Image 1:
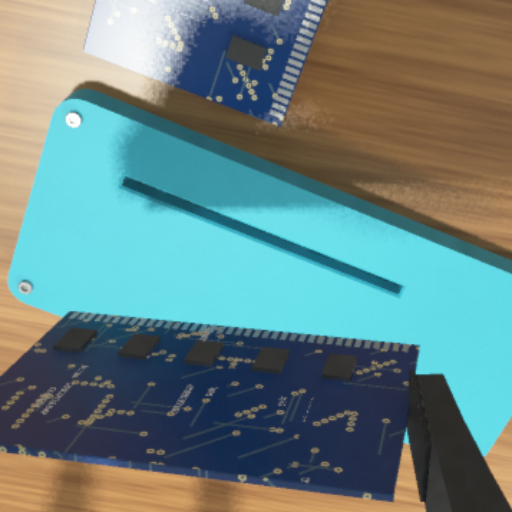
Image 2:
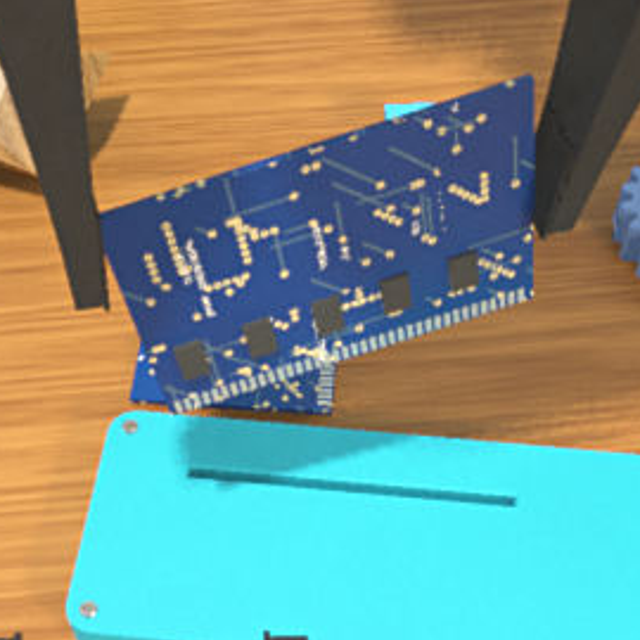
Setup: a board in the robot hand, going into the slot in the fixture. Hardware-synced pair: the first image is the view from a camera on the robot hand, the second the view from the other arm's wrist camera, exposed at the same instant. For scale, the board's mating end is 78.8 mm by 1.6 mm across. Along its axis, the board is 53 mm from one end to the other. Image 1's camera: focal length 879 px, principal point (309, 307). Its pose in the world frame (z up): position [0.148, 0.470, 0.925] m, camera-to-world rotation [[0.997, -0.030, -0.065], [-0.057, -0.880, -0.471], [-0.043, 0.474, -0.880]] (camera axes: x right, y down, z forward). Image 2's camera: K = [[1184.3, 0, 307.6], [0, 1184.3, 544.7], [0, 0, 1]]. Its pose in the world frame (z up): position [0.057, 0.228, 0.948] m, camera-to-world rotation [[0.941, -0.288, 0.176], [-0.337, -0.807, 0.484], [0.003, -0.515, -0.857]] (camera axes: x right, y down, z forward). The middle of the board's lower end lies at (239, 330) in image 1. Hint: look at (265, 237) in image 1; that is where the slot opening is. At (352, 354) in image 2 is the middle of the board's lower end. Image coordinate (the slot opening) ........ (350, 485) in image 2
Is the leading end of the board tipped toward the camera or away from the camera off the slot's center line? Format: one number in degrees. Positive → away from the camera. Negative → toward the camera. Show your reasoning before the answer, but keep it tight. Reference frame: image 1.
If it were straight, the board would be seen about 31° from end-on
It's seen about 30° from end-on
Its back end leans 31 - 30 = 1° toward the camera, so its leading end points away from the camera
=> 1
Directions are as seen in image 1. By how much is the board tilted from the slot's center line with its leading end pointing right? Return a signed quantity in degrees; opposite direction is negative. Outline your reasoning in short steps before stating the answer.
Leading end at (239, 330)
50 mm back along its center line: (161, 457)
If it were straight, that would be at (205, 477)
The difference has a component of 47.5 px left
At about 5.96 px/mm, that's 47.5 / 5.96 = 8.0 mm
Its back end leans asin(8.0 / 50) = 9° that way, so its leading end points right
=> 9
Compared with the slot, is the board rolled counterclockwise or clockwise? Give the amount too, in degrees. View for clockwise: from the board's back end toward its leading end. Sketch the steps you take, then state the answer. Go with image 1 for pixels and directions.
Across its leading end, its midline runs from (77, 314) to (411, 347)
Matched to the slot, that would run from (83, 256) to (394, 403)
So it's rolled about 22° counterclockwise
=> counterclockwise, 22°
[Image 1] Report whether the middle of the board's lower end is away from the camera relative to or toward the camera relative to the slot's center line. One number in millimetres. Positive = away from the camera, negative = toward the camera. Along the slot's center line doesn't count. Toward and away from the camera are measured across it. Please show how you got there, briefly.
Image 1: leading end at (239, 330), slot at (265, 237)
Image 2: leading end at (352, 354), slot at (350, 485)
Let g be the gap along the axis, d the offset away from image 1's camera, and s the offset to the right in image 1
s ≈ -1.3 mm
In image 1 it looks 20.9 mm out along the axis: 0.41 g + 0.91 d + 0.01 s = 20.9
In image 2 it looks 27.0 mm out along the axis: 0.56 g - 0.82 d + 0.11 s = 27.0
Solving: g = 49.5 mm, d = 0.7 mm
=> 0.7
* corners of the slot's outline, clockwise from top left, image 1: (126, 177), (401, 286), (397, 295), (122, 187)
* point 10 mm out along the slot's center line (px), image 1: (261, 253)
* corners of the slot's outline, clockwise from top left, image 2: (190, 465), (513, 494), (513, 505), (188, 475)
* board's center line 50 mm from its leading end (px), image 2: (315, 161)
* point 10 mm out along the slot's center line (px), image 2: (351, 461)
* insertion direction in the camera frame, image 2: [0.00, 0.52, 0.86]
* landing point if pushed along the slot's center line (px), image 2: (345, 487)
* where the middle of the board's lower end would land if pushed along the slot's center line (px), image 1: (260, 238)
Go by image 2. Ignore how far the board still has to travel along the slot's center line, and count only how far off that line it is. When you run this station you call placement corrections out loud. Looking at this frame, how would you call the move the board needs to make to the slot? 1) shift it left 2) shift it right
2
